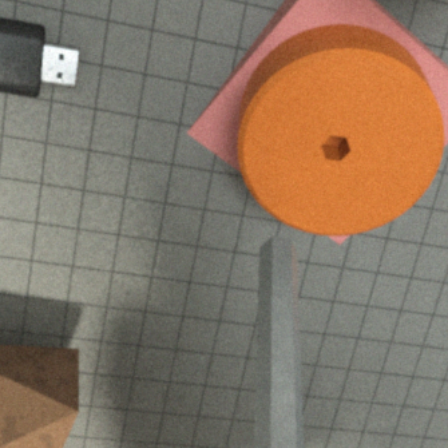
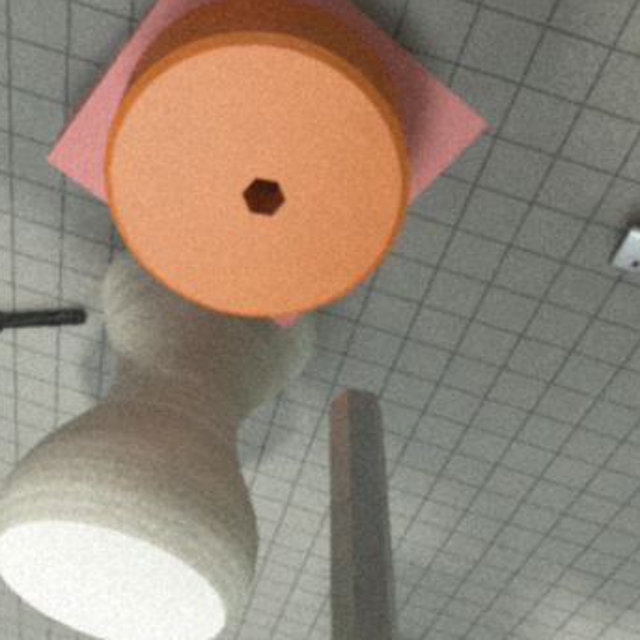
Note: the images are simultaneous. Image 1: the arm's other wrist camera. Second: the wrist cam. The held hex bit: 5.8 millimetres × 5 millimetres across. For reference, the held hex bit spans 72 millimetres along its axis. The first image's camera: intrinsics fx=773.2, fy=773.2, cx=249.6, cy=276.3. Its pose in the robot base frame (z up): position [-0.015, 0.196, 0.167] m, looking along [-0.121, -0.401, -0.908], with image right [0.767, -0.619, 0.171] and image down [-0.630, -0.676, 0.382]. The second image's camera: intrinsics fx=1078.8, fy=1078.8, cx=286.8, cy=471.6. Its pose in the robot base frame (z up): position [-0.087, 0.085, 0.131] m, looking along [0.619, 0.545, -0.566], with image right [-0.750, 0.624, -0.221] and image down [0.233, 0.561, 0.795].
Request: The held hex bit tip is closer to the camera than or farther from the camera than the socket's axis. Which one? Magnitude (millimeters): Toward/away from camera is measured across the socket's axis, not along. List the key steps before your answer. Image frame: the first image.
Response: The first image: tip at [278, 249], socket at [335, 148]
The second image: tip at [355, 407], socket at [263, 197]
Let g be the gap along the axis, d the offset away from the first image's camera, and s the offset to the right in the first image
s ≈ -11.7 mm
In the first image it looks 13.3 mm out along the axis: 0.45 g + 0.89 d + 0.07 s = 13.3
In the second image it looks 20.3 mm out along the axis: 0.46 g - 0.86 d + 0.24 s = 20.3
Solving: g = 41.1 mm, d = -4.9 mm
=> 4.9 mm closer

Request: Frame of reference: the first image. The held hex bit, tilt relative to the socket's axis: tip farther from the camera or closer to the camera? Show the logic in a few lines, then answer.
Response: Tip at [278, 249]
30 mm back along its center line: [278, 395]
If it were straight, that would be at [282, 387]
The difference has a component of 8.3 px farther from the camera
At about 5.99 px/mm, that's 8.3 / 5.99 = 1.4 mm
Its tail end leans asin(1.4 / 30) = 3° that way, so its tip points closer to the camera
=> Closer

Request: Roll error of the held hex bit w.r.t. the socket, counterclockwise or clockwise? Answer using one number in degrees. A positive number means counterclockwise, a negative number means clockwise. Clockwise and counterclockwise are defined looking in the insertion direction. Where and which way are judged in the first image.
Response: -1

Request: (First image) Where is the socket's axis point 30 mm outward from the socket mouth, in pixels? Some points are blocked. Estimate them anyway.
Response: [350, 229]

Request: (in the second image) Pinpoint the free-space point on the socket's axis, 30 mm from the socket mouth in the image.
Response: [248, 322]

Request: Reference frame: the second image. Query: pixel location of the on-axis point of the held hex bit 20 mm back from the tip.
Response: [360, 531]

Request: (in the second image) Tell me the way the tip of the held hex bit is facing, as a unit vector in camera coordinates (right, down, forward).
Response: [0.03, -0.62, 0.78]

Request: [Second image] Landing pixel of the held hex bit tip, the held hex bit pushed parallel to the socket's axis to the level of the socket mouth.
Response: [354, 221]

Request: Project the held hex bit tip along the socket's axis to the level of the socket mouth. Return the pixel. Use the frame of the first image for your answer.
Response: [274, 132]
